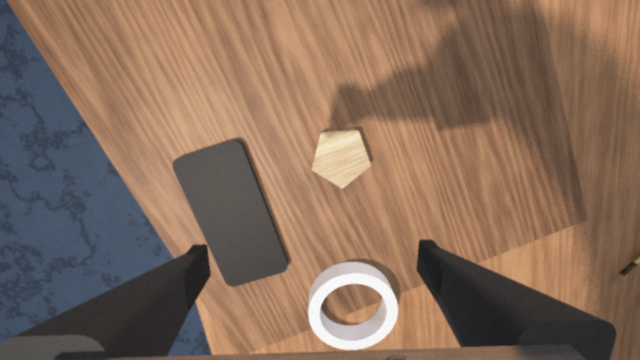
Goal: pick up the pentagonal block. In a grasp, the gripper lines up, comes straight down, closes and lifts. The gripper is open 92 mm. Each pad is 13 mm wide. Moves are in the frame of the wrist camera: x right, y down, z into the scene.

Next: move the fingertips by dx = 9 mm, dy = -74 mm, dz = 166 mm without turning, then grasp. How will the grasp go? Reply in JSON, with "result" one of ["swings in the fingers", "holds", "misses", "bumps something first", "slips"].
{"result": "holds"}

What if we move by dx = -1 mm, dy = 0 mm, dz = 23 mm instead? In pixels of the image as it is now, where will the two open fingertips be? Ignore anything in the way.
[223, 247] and [399, 244]

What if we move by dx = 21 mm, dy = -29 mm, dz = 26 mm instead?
[267, 191] and [439, 188]

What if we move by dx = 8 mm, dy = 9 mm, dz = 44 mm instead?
[251, 255] and [404, 251]

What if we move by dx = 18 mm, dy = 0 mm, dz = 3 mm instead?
[252, 258] and [454, 253]
